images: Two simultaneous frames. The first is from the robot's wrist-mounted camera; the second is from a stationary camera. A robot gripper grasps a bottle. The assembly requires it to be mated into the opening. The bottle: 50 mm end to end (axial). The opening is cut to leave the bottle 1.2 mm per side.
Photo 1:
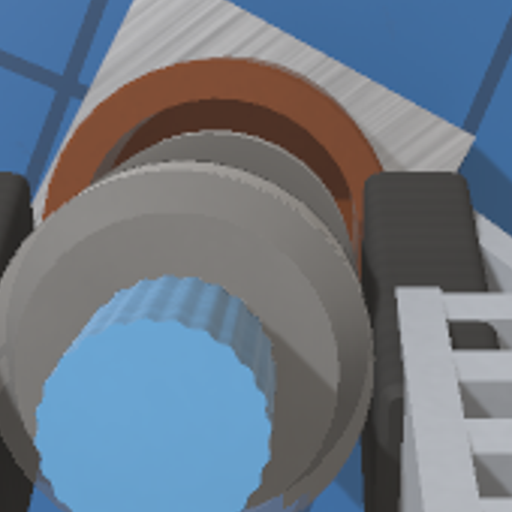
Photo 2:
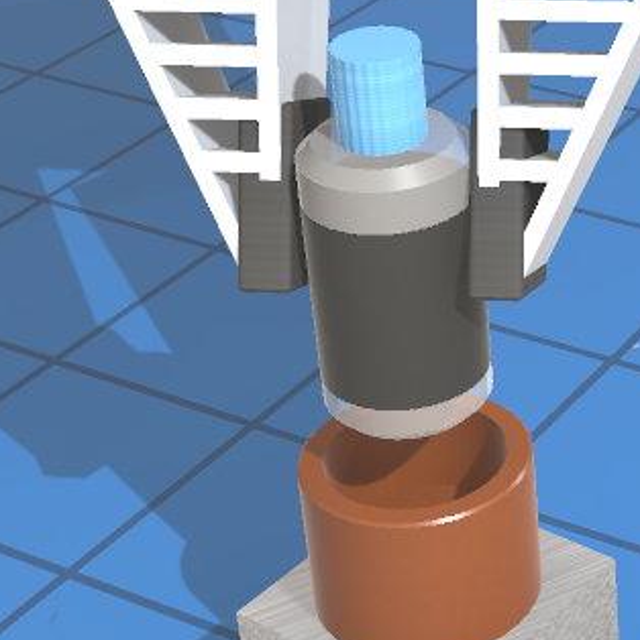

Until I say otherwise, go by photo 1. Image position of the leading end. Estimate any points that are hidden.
(217, 264)
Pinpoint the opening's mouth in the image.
(219, 239)
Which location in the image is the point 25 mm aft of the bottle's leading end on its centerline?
(194, 325)
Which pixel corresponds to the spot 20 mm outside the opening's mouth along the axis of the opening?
(203, 278)
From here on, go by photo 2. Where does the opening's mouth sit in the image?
(415, 453)
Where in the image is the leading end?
(409, 400)
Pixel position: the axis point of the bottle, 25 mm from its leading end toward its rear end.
(392, 231)
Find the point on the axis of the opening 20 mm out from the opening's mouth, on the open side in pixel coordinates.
(402, 322)
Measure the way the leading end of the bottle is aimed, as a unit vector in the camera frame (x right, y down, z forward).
[0.01, 0.88, 0.48]
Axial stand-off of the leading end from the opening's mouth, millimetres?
7.7 mm
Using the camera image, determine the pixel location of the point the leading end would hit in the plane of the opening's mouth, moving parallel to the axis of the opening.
(414, 449)
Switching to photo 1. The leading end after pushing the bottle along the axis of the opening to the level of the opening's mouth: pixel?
(222, 250)
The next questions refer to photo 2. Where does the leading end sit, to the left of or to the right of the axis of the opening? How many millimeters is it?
0.0 mm
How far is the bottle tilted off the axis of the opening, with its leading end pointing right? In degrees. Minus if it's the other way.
0
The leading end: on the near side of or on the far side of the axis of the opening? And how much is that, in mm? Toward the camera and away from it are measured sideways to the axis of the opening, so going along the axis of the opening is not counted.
0.9 mm to the far side
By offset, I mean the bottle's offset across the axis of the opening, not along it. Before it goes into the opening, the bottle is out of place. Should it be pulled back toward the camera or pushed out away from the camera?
Pulled back
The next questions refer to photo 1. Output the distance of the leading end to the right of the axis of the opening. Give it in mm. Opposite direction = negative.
0.3
